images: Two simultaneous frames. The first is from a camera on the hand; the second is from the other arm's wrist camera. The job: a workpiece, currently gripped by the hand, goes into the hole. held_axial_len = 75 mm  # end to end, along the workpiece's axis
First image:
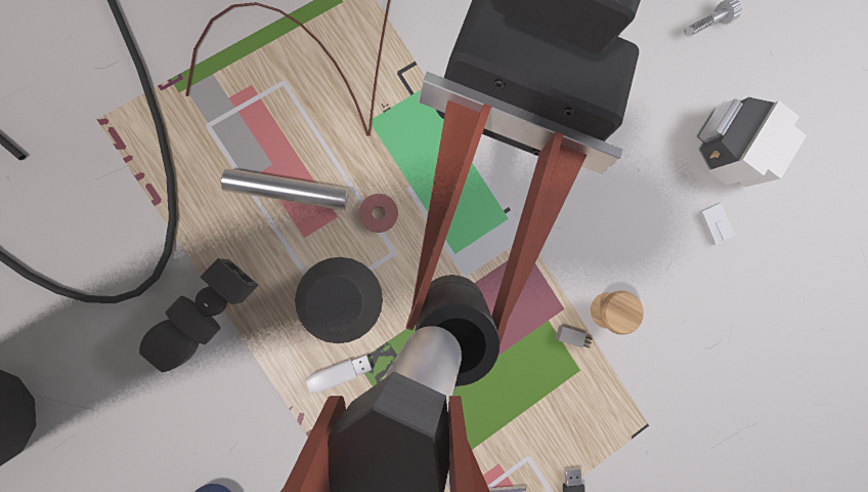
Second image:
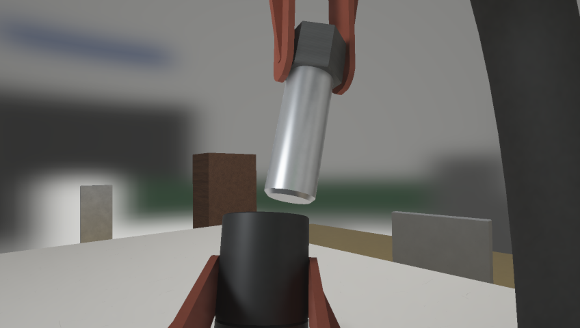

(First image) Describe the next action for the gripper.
Tilt the workpiece's tail end 8 deg right and 3 deg away from the camera, pivoting on its tip. Move the workpiece 8.8 mm right and 1.0 mm away from the camera. Then push it straight in.
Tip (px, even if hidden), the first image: (433, 352)
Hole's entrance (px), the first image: (456, 346)
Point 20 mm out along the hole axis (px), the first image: (459, 367)
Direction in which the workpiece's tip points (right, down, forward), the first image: [0.13, -0.12, 0.98]
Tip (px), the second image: (288, 199)
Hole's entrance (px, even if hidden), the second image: (266, 216)
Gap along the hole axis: 7.6 mm
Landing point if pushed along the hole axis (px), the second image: (288, 218)
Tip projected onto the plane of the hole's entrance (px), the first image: (433, 345)
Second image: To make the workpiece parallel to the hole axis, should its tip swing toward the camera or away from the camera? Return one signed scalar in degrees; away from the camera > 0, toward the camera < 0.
0
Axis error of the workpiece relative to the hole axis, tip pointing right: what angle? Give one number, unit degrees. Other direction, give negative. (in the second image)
-9
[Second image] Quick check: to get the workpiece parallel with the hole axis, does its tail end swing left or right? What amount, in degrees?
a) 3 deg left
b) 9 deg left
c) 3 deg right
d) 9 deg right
b
